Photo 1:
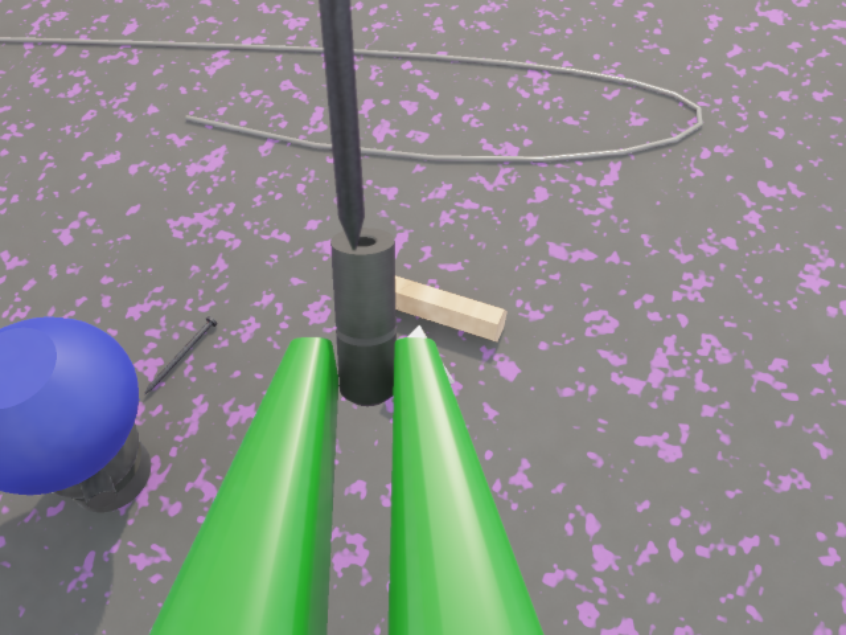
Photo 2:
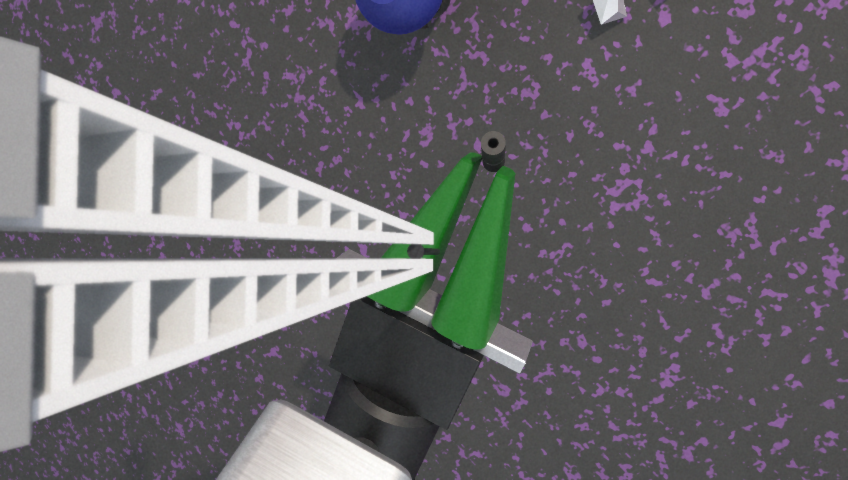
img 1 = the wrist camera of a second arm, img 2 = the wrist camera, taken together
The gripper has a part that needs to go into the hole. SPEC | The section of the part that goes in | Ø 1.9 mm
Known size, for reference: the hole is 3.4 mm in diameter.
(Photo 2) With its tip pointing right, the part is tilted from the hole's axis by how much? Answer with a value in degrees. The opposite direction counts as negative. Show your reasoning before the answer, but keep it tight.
Tip at (438, 251)
30 mm back along its center line: (418, 251)
If it were straight, that would be at (427, 237)
The difference has a component of 9.2 px left
At about 3.97 px/mm, that's 9.2 / 3.97 = 2.3 mm
Its back end leans asin(2.3 / 30) = 4° that way, so its tip points right
Answer: 4
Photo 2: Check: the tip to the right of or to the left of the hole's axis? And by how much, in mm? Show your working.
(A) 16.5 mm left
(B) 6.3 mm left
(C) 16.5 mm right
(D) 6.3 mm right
Tip at (438, 251), hole at (493, 142)
Gap along the axis ≈ 18.4 mm
Pushed straight in, it lands at (444, 258)
Its miss has a component of 50.1 px left
Scale that way ≈ 3.03 px/mm
Offset = 50.1 / 3.03 = 16.5 mm
Answer: A
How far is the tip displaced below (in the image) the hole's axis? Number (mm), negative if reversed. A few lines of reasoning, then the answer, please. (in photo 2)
Tip at (438, 251), hole at (493, 142)
Gap along the axis ≈ 18.4 mm
Pushed straight in, it lands at (444, 258)
Its miss has a component of 114.5 px toward the bottom of the picture
Scale that way ≈ 2.96 px/mm
Offset = 114.5 / 2.96 = 38.7 mm
Answer: 38.7
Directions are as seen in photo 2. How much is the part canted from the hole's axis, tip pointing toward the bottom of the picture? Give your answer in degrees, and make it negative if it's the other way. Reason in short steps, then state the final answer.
Tip at (438, 251)
30 mm back along its center line: (418, 251)
If it were straight, that would be at (427, 237)
The difference has a component of 14.1 px toward the bottom of the picture
At about 3.97 px/mm, that's 14.1 / 3.97 = 3.6 mm
Its back end leans asin(3.6 / 30) = 7° that way, so its tip points toward the top of the picture
Answer: -7
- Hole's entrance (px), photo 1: (362, 240)
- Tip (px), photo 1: (354, 249)
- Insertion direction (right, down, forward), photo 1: [0.00, 0.86, 0.50]
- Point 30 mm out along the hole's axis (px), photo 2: (492, 111)
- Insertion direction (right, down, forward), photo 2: [0.12, 0.14, 0.98]
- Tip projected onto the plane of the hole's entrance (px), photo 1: (363, 448)
